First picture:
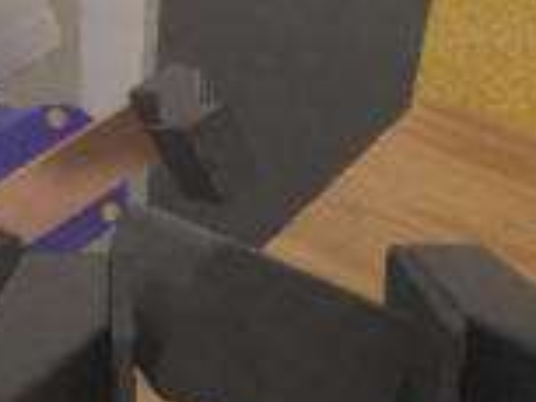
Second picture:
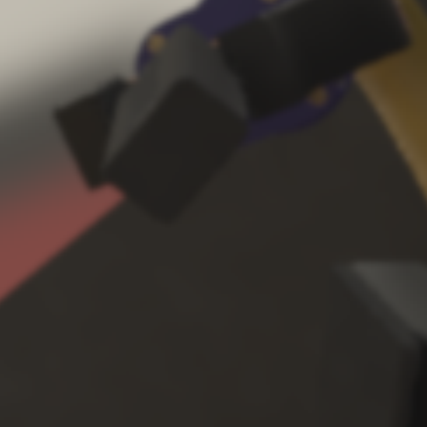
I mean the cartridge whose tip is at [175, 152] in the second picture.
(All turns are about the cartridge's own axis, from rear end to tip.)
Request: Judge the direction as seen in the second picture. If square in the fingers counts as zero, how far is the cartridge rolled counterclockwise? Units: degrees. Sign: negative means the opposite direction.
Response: +24

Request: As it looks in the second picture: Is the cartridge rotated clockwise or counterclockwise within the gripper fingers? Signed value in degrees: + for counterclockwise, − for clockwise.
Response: +24

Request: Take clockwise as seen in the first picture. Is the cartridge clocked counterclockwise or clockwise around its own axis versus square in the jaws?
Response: clockwise

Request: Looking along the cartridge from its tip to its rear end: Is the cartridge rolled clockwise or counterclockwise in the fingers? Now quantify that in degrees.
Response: counterclockwise, 24°
